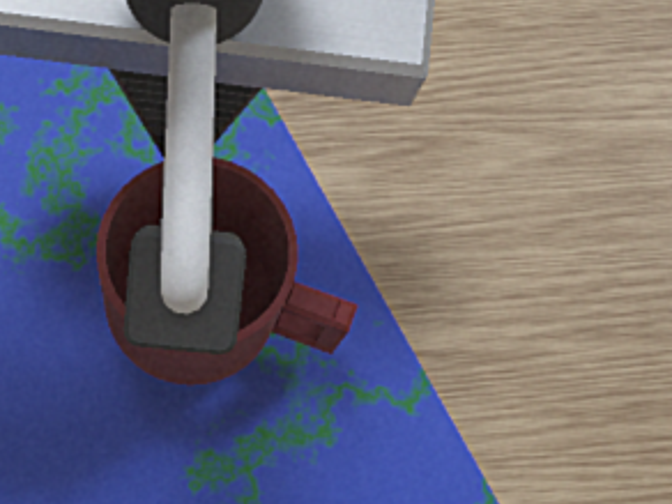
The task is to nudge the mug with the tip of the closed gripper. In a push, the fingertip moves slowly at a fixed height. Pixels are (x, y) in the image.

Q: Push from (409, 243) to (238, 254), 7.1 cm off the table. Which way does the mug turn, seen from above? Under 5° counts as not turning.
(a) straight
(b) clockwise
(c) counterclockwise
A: a
